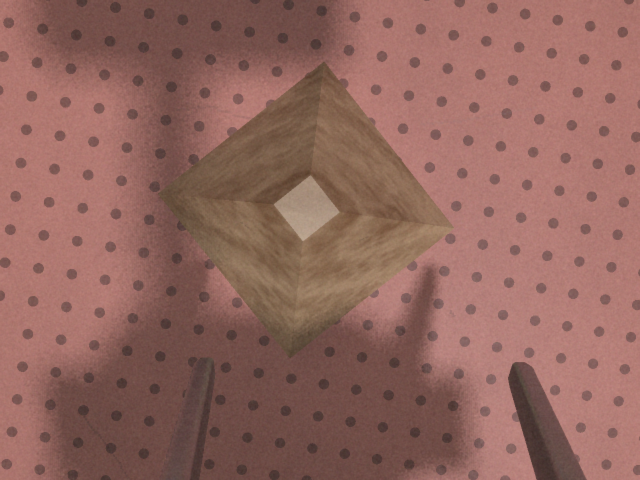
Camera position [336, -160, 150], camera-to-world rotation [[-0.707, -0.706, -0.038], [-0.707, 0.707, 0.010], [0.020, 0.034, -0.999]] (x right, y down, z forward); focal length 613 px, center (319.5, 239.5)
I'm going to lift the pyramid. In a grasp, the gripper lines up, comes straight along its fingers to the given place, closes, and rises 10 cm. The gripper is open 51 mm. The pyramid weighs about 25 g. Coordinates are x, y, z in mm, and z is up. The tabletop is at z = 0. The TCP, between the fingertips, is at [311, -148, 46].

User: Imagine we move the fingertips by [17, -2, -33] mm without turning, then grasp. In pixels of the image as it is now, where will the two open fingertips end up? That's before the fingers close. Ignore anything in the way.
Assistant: [187, 272] and [414, 276]

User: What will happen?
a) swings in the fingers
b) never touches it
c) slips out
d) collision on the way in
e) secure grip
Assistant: c
